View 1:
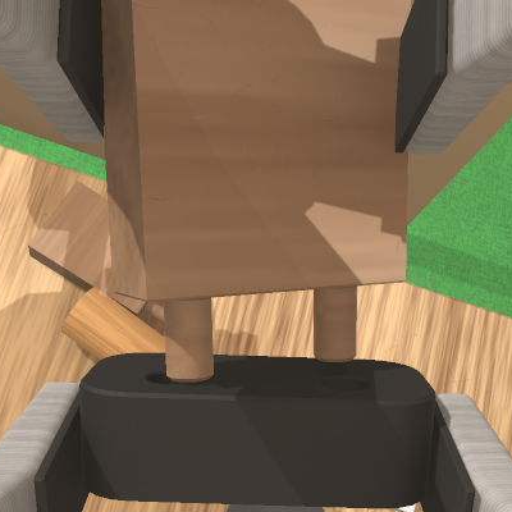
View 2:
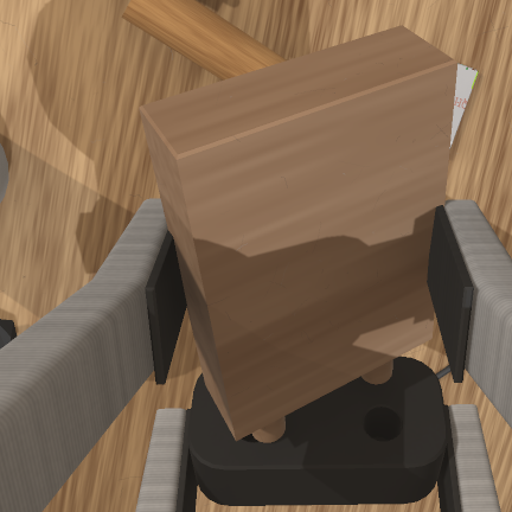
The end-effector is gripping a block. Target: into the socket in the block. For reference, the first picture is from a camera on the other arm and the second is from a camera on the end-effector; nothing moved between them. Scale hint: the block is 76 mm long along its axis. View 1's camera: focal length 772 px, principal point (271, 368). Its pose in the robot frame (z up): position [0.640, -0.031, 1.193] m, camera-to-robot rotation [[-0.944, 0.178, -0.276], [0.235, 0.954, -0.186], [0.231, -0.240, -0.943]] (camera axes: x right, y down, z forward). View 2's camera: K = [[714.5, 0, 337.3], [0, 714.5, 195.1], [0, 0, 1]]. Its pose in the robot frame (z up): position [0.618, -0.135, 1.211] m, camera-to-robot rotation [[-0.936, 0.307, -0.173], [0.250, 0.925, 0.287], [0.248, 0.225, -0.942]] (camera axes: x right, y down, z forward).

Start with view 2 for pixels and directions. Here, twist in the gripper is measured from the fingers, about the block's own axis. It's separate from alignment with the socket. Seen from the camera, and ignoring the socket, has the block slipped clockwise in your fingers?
No
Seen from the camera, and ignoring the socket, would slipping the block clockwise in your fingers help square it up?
Yes
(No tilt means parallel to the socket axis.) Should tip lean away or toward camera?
away
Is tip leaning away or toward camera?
toward
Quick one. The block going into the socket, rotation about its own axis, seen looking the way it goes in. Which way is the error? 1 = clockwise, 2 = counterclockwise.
2
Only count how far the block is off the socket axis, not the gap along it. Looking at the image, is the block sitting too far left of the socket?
No
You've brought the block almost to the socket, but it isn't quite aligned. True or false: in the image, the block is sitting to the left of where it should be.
False
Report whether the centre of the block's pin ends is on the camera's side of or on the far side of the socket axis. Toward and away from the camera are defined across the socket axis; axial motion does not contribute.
Far side
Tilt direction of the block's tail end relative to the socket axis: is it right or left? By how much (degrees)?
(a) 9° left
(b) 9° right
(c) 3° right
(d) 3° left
d
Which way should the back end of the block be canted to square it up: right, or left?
It should be canted right.
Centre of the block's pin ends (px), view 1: (266, 367)
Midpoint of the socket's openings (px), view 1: (259, 380)
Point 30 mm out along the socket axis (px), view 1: (265, 173)
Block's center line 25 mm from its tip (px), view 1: (263, 204)
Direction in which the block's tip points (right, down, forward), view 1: [0.02, 0.98, 0.20]
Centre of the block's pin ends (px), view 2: (324, 399)
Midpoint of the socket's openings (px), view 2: (319, 423)
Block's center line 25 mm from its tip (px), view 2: (319, 320)
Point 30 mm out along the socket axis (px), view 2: (320, 332)
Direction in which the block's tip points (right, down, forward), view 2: [0.03, 0.77, 0.64]
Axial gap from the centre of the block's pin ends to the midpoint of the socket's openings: 0.7 mm
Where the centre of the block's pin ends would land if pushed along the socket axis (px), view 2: (324, 401)
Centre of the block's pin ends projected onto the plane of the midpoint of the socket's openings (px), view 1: (266, 372)
